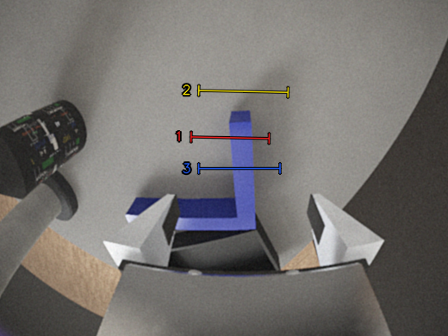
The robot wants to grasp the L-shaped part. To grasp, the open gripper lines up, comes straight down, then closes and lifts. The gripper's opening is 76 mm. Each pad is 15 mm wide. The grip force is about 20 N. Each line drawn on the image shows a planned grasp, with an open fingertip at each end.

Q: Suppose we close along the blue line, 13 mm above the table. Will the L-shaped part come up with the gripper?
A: Yes
